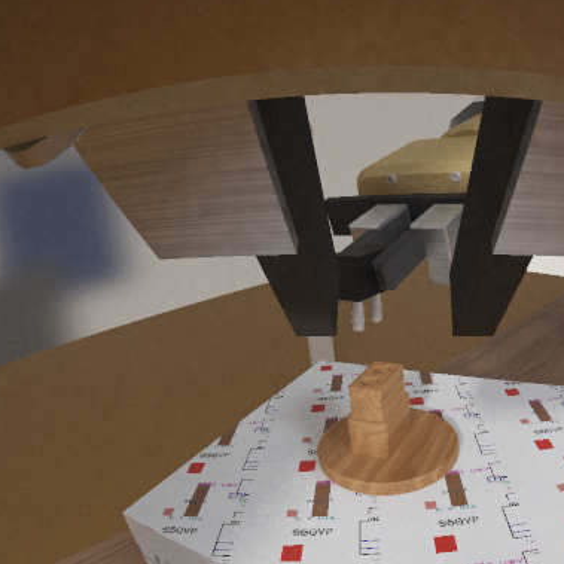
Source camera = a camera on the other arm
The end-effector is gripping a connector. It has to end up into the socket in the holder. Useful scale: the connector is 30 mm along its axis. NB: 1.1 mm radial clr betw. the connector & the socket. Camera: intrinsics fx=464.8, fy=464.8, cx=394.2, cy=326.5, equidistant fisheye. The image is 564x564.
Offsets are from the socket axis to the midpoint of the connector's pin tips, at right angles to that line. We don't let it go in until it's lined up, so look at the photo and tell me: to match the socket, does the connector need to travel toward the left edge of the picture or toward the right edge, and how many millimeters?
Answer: Toward the right edge, 1.8 mm

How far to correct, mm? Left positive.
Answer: -1.8 mm

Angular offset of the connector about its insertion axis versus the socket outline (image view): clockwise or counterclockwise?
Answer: clockwise
